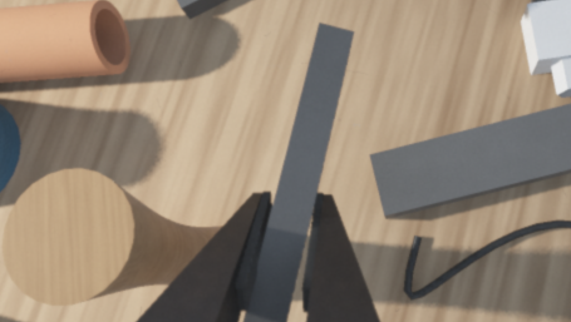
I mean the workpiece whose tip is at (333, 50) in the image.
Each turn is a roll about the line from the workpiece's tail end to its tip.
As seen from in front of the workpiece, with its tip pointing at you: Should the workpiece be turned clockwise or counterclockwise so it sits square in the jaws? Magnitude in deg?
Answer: clockwise, 6°
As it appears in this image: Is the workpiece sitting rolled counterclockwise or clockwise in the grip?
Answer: clockwise
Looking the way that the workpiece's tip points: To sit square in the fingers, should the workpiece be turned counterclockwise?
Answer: yes
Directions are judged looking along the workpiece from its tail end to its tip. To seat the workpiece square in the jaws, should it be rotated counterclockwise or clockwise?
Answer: counterclockwise
